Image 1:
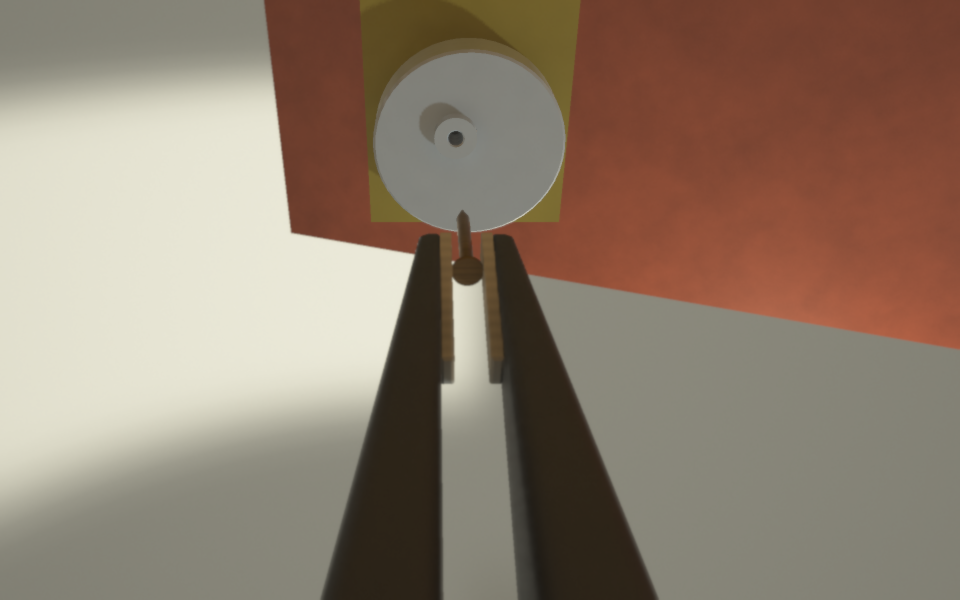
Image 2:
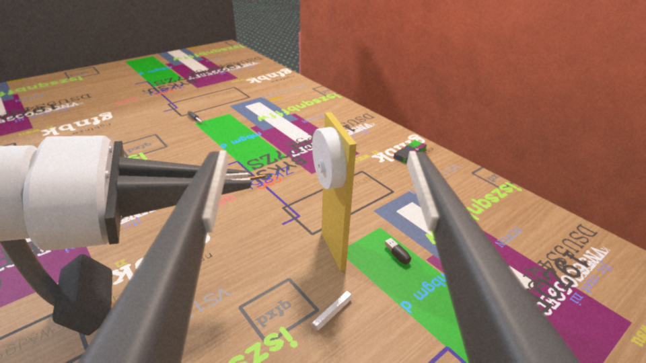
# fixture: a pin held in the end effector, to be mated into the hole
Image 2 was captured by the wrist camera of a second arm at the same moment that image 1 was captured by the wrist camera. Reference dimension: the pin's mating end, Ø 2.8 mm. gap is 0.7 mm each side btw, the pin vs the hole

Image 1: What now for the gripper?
It's lined up and straight, so guide it straight in.
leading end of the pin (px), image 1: (462, 210)
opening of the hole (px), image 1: (455, 138)
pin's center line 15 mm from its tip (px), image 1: (465, 243)
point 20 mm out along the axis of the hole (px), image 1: (458, 168)
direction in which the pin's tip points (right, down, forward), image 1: [-0.05, -0.53, 0.85]
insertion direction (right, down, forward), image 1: [-0.05, -0.53, 0.85]
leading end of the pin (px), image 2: (268, 175)
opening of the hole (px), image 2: (319, 166)
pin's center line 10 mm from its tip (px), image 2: (256, 177)
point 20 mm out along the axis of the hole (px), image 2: (296, 170)
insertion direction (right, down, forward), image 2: [0.95, -0.17, 0.28]
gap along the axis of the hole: 44.3 mm
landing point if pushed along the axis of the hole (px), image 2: (319, 166)
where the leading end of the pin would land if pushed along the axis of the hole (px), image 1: (455, 137)
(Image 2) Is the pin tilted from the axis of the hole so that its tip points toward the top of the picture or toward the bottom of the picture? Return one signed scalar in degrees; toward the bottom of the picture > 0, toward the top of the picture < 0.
0.0
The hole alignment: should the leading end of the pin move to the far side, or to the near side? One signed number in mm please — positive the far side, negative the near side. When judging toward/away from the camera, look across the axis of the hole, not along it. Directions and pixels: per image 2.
-0.3
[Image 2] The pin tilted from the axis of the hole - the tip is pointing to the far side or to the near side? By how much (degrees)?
0.0°
